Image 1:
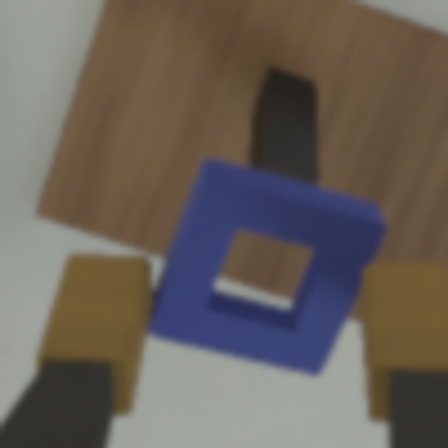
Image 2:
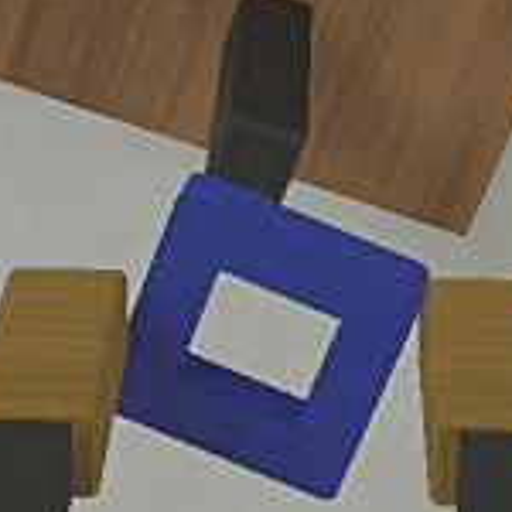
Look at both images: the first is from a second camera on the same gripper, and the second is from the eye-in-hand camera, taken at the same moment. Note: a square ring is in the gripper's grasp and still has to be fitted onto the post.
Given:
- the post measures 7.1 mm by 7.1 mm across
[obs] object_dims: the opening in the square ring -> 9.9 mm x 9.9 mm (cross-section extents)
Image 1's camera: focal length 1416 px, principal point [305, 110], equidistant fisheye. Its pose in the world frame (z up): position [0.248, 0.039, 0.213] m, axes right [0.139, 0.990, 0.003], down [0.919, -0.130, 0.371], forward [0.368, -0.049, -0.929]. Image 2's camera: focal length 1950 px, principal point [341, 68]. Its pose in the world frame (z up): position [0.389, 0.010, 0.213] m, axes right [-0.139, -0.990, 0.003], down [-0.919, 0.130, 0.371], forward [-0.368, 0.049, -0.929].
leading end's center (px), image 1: [261, 258]
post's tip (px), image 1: [281, 198]
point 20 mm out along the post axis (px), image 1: [279, 278]
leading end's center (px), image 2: [268, 323]
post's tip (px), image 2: [254, 163]
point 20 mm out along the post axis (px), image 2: [245, 271]
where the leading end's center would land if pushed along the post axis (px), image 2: [276, 199]
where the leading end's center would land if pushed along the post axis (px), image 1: [266, 172]
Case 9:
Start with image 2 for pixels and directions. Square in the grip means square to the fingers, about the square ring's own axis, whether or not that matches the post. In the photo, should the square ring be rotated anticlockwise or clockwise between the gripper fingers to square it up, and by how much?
It should be rotated 19° anticlockwise between the fingers.
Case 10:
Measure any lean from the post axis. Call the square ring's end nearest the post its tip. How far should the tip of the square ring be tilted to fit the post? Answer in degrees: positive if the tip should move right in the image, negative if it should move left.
-8°
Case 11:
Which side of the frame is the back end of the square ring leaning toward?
Left
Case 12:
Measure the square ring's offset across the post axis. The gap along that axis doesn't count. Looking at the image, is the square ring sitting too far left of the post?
No
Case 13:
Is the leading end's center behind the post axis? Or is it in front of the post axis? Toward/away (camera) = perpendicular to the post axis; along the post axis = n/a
behind
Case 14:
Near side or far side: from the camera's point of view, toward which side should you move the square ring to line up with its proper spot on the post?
Near side
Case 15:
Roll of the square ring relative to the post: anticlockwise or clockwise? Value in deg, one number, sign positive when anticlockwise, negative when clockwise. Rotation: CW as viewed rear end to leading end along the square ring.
0
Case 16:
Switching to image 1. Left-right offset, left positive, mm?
2.0 mm
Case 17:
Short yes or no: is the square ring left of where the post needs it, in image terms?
Yes
